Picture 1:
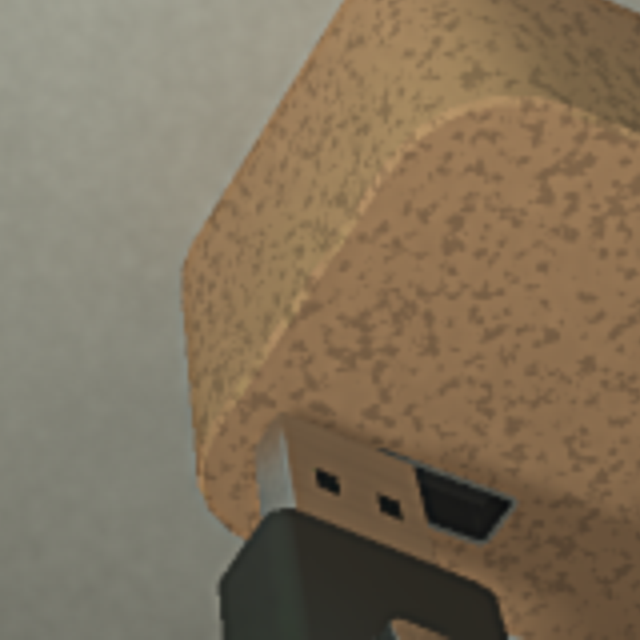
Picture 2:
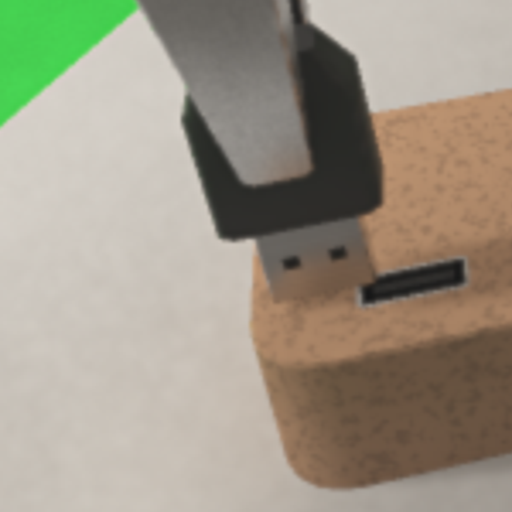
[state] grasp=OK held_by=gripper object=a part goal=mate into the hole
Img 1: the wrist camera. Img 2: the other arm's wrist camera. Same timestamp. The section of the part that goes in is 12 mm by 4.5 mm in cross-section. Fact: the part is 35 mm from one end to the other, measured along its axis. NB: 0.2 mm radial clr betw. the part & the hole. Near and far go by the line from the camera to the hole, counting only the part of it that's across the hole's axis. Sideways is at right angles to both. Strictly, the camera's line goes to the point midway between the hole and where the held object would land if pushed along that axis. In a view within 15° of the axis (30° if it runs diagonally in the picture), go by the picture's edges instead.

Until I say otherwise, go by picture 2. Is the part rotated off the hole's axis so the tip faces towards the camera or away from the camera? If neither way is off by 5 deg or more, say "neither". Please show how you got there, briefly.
Tip at x=325, y=282
10 mm back along its center line: x=307, y=218
If it were straight, that would be at x=310, y=220
The difference has a component of 2.4 px away from the camera
At about 5.32 px/mm, that's 2.4 / 5.32 = 0.5 mm
Its rear end leans asin(0.5 / 10) = 3° that way, so its tip points towards the camera
Final answer: neither
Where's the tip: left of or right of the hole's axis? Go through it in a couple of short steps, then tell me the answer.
Tip at x=325, y=282, hole at x=413, y=281
Gap along the axis ≈ 1.3 mm
Pushed straight in, it lands at x=327, y=290
Its miss has a component of 85.2 px left
Scale that way ≈ 8.75 px/mm
Offset = 85.2 / 8.75 = 9.7 mm
Final answer: left
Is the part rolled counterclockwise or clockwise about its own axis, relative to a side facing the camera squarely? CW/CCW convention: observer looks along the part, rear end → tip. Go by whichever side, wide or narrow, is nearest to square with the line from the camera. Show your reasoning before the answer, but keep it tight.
Across its tip, its midline runs from x=274, y=293 to x=376, y=271
Square to the camera, that would run from x=274, y=299 to x=375, y=265
So it's rolled about 11° clockwise
Final answer: clockwise
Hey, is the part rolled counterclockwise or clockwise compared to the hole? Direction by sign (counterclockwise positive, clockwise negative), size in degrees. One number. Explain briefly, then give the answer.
Across its tip, its midline runs from x=274, y=293 to x=376, y=271
Matched to the hole, that would run from x=274, y=293 to x=376, y=270
So it's rolled about 1° clockwise
Final answer: -1
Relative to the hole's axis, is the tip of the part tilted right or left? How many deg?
right, 1 deg
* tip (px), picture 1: x=333, y=456
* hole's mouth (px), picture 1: x=431, y=497
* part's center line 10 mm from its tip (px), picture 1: x=352, y=564
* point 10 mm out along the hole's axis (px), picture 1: x=459, y=610
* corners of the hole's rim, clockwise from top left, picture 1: x=378, y=451, x=513, y=501, x=482, y=541, x=348, y=493
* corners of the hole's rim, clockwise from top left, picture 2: x=360, y=279, x=463, y=258, x=466, y=284, x=361, y=306
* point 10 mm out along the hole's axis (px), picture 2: x=400, y=220
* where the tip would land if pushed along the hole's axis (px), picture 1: x=330, y=443
